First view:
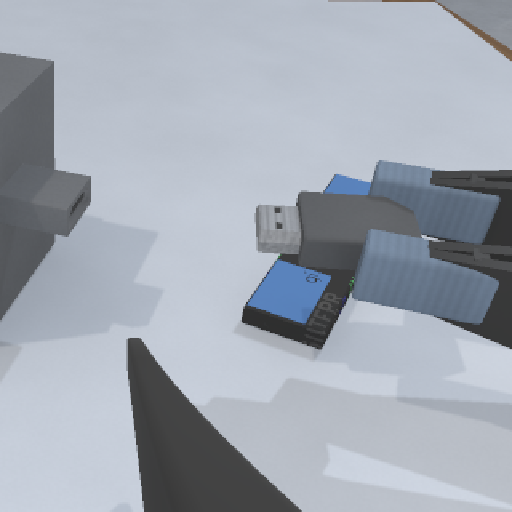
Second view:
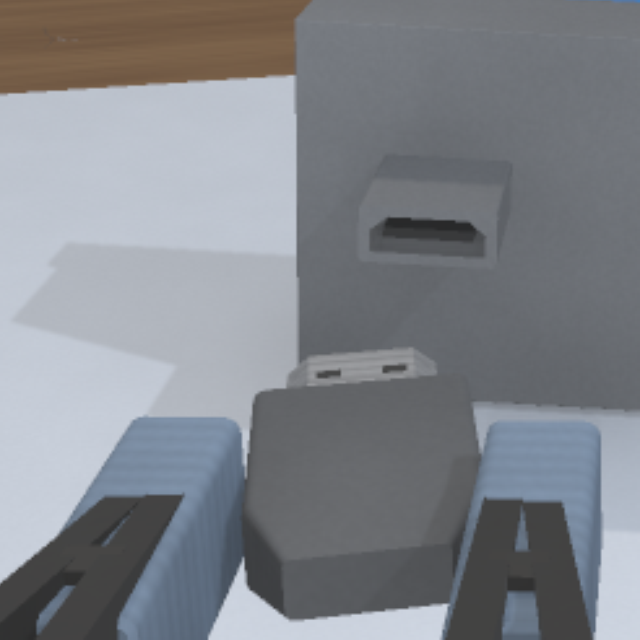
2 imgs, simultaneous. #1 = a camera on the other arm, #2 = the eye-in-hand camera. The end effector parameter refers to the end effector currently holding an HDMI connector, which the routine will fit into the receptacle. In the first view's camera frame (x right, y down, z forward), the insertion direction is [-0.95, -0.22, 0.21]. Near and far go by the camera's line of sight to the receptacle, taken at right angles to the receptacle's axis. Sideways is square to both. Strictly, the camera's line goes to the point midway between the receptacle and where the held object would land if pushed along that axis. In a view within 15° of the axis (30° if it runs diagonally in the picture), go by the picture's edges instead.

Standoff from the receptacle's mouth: 42 mm
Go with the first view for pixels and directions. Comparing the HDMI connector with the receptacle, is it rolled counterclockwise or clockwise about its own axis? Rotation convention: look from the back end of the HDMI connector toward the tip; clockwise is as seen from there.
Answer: Counterclockwise
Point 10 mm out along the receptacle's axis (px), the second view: (414,271)
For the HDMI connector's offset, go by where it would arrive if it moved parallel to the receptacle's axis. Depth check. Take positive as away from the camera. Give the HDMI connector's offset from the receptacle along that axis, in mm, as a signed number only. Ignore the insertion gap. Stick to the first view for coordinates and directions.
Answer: -2
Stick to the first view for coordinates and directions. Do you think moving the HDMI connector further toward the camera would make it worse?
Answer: Yes
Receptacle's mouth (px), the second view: (427,237)
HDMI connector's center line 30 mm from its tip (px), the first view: (395,234)
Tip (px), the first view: (257,225)
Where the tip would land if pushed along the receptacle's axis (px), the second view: (428,205)
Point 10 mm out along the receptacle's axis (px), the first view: (120,214)
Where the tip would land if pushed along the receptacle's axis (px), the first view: (79,190)
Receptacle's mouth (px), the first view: (79,206)
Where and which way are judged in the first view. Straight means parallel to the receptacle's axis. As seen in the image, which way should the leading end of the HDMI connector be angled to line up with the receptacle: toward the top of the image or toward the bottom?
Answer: top
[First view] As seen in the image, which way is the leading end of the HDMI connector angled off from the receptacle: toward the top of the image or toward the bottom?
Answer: bottom
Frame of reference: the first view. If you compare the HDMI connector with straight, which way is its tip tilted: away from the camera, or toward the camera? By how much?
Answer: Toward the camera, 9 degrees
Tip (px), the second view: (362,371)
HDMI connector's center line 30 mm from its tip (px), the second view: (367,550)
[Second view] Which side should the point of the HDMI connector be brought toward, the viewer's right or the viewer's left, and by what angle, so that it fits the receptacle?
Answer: The viewer's right, 11°
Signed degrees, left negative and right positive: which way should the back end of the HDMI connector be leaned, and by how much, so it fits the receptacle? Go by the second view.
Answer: -11°
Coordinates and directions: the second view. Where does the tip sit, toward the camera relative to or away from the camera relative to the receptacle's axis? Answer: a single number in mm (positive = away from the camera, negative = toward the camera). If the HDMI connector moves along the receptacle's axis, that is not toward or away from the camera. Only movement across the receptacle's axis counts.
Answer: -4
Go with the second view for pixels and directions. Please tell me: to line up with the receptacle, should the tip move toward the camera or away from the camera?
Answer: Away
